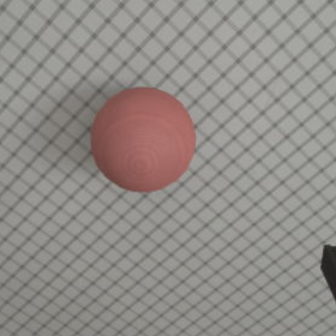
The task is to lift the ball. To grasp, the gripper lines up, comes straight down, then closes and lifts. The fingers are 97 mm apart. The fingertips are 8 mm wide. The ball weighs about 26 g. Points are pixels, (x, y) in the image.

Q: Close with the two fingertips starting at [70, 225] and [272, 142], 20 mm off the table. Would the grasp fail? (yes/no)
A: yes
